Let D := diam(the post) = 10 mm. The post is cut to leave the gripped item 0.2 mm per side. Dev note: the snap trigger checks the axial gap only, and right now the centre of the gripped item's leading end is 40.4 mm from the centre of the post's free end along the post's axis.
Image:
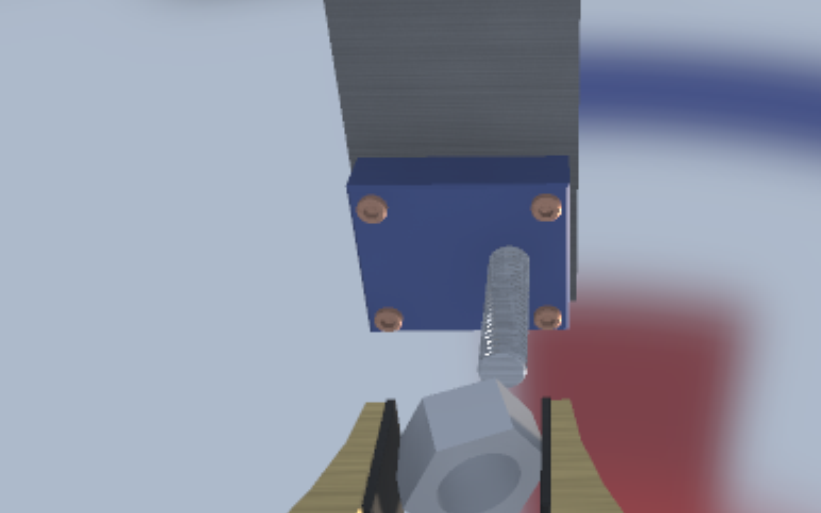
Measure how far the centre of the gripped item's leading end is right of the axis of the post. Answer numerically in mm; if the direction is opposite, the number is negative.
-5.3
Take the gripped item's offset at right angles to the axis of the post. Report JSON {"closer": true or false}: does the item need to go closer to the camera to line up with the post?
{"closer": false}
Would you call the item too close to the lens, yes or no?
Yes
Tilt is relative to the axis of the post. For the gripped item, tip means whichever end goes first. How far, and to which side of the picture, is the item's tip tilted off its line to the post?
19° to the left
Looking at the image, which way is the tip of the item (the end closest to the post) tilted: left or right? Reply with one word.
left
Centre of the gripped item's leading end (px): (462, 429)
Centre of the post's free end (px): (502, 372)
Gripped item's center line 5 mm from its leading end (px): (472, 461)
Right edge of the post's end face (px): (526, 374)
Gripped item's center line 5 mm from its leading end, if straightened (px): (458, 463)
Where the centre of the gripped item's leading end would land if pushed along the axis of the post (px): (485, 236)
